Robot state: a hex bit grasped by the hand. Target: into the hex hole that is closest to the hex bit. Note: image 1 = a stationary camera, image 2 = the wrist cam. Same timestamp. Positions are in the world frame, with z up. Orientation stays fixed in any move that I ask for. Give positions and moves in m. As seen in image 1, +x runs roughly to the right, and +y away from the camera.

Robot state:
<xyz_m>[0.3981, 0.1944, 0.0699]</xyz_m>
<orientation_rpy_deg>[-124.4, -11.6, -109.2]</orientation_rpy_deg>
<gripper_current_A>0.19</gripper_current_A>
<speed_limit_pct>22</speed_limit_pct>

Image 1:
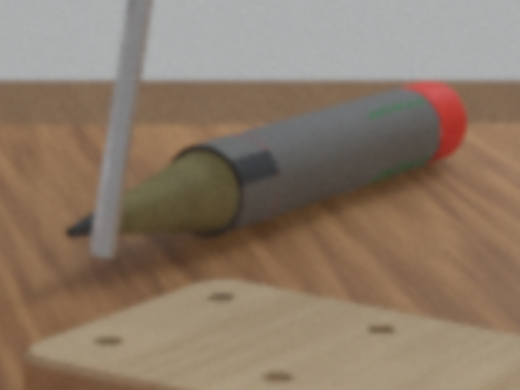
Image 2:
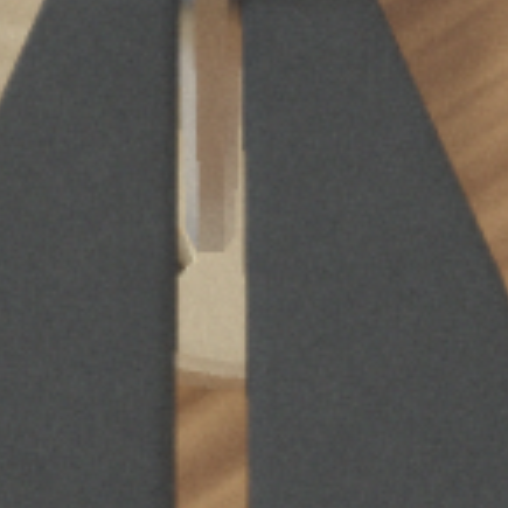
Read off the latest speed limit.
22%
